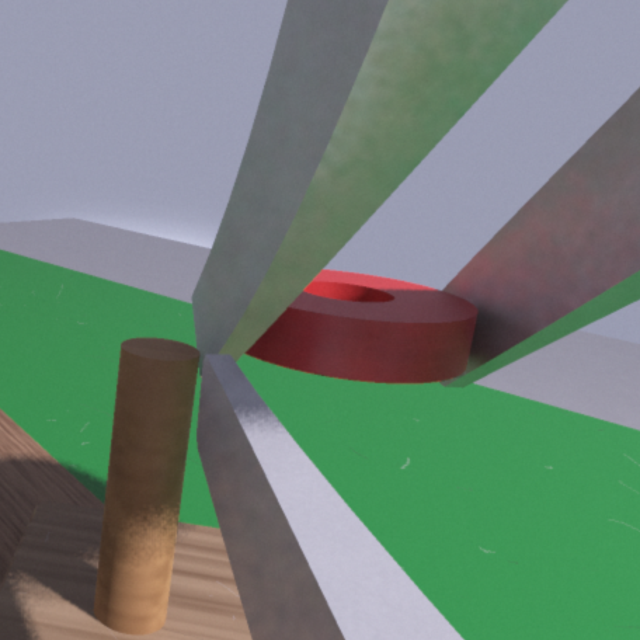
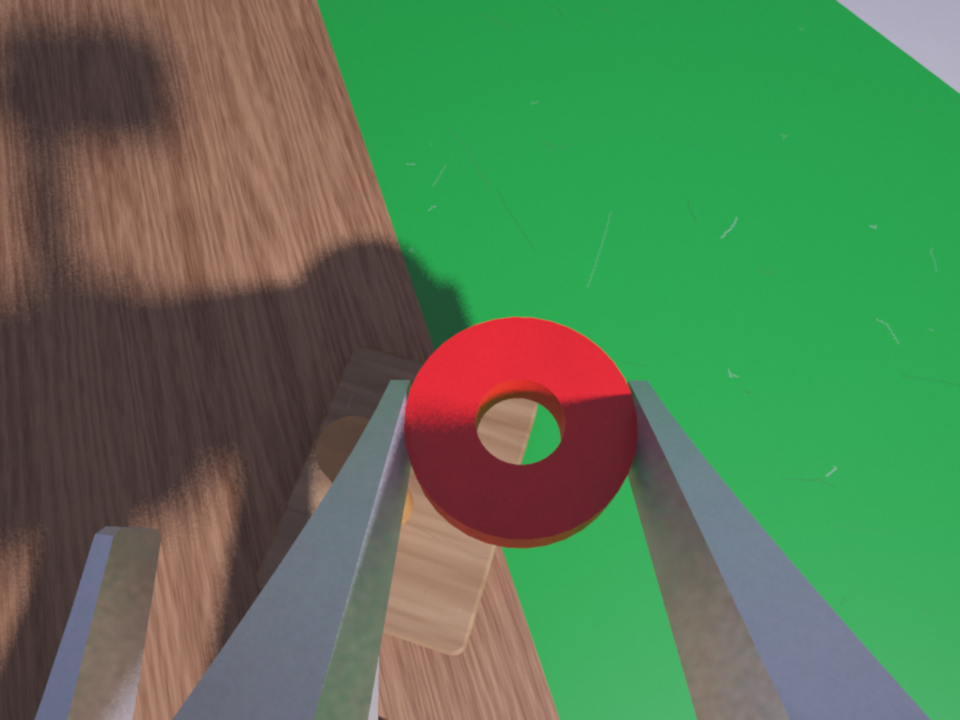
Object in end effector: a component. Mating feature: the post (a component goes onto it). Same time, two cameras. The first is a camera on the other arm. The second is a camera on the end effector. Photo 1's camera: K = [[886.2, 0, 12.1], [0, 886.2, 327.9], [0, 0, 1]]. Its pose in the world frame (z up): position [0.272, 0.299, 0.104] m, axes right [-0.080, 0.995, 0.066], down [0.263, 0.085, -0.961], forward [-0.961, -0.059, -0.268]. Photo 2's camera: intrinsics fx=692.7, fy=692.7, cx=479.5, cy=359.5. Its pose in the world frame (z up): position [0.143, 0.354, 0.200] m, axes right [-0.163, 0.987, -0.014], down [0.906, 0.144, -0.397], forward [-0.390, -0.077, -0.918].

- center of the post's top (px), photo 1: (160, 348)
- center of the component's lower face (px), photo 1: (336, 346)
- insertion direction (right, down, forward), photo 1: [-0.07, 0.96, 0.27]
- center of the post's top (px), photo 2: (350, 449)
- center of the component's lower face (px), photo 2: (518, 437)
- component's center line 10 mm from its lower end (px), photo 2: (520, 422)
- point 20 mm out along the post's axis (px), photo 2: (330, 419)
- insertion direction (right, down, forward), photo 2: [0.01, 0.40, 0.92]
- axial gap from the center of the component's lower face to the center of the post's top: 1.3 mm
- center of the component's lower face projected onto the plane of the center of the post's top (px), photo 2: (518, 439)
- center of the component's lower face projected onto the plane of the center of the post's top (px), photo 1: (335, 352)
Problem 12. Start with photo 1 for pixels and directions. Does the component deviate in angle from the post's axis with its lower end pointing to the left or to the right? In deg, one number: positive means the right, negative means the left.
0.3
